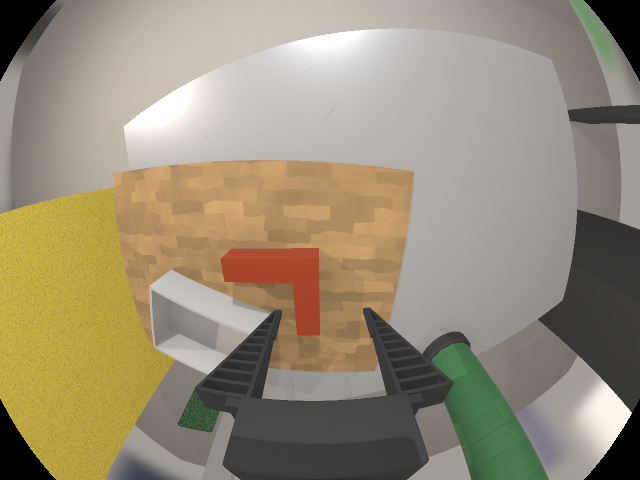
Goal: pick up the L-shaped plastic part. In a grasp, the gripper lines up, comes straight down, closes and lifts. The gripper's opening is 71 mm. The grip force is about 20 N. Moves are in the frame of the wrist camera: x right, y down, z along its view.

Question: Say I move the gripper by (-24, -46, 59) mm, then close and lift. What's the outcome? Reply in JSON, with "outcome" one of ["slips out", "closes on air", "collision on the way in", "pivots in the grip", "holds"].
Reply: {"outcome": "collision on the way in"}

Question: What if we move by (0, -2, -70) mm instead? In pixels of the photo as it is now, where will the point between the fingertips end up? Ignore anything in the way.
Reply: (323, 346)

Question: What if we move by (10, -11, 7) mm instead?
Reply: (333, 297)
